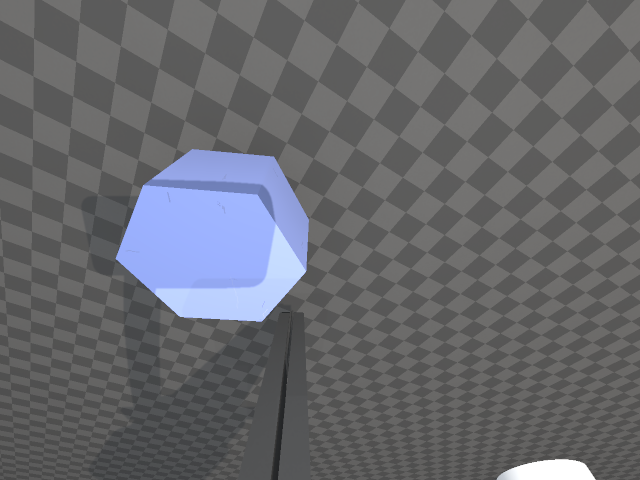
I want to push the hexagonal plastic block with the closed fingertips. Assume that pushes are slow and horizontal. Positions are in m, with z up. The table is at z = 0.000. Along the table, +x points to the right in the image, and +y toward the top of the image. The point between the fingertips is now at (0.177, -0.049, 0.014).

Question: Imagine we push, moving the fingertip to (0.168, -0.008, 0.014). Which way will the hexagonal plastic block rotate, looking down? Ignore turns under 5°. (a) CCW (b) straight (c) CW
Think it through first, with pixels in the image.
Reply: The push goes from (292, 319) to (264, 251).
In the image, it goes mostly up.
The center of mass is at (227, 236). Projected to the push's height, it's at (229, 231).
The push's line passes right of the center of mass.
Pushing up, right of the center of mass, turns it counterclockwise.
Answer: a

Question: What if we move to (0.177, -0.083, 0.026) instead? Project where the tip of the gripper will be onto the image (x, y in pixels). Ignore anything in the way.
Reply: (294, 383)

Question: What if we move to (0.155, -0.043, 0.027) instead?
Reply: (238, 336)

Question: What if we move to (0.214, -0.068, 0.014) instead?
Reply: (364, 343)

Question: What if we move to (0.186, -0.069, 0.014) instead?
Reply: (311, 345)

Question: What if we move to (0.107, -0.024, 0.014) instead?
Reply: (126, 282)

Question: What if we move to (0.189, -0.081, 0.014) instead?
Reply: (316, 359)
